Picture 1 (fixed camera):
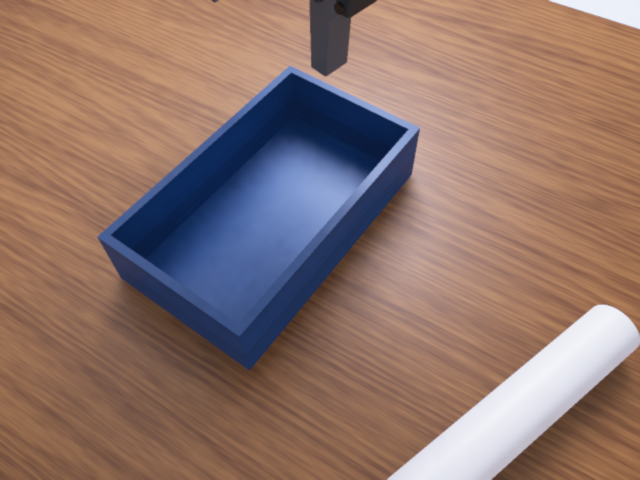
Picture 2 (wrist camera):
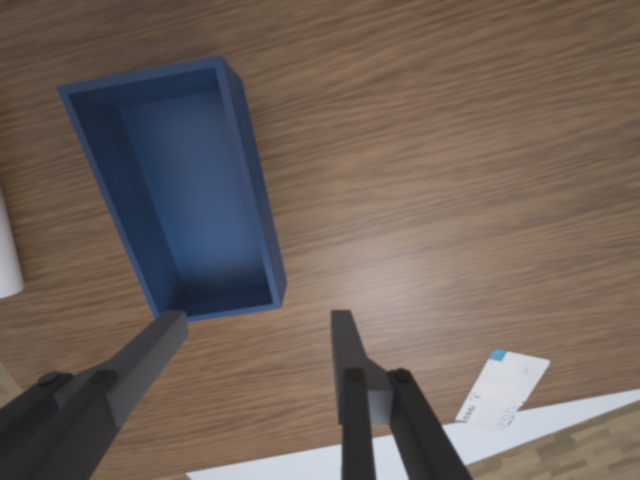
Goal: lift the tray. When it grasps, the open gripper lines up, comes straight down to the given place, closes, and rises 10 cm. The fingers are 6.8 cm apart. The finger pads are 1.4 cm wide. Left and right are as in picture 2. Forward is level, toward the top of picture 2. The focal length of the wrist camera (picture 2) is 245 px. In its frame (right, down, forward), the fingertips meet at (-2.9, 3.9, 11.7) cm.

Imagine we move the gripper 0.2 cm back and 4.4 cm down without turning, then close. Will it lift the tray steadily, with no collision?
Yes.
